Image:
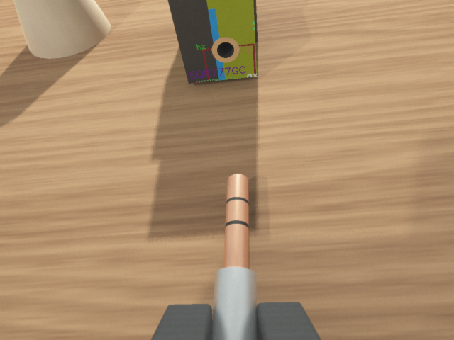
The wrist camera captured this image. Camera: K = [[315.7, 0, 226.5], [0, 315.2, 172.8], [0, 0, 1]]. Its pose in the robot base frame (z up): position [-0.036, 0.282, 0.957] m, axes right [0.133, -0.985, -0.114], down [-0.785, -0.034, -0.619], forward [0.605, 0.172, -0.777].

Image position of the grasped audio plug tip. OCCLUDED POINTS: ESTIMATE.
(238, 178)

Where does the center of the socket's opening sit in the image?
(225, 50)

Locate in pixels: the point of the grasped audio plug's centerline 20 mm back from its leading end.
(236, 237)

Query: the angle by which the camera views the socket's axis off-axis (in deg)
30

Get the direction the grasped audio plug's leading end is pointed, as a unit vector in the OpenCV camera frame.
[0.04, -0.79, 0.62]

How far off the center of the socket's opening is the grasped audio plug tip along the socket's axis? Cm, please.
5.86 cm

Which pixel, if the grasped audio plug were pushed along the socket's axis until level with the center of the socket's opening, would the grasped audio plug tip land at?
(233, 67)

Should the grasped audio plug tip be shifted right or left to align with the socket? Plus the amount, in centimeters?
0.30 cm left

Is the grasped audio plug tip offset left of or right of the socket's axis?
Right

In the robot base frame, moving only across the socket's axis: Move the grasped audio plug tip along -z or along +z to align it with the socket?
+z

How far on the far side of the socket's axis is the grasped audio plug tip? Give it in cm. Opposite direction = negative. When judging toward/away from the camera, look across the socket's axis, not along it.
0.82

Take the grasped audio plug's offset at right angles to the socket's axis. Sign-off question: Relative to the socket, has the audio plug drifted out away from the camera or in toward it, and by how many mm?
Out away from the camera, 8.2 mm

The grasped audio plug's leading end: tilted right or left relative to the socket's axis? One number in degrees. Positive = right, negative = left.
3

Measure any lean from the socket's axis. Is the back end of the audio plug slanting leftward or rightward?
It slants leftward.

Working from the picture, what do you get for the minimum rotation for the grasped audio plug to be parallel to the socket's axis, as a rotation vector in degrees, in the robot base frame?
[0, 0, 3]

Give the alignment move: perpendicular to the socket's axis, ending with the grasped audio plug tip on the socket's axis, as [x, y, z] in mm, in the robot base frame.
[-0.3, 2.3, 8.4]

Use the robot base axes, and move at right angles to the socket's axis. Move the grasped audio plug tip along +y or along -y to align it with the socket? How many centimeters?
0.23 cm +y
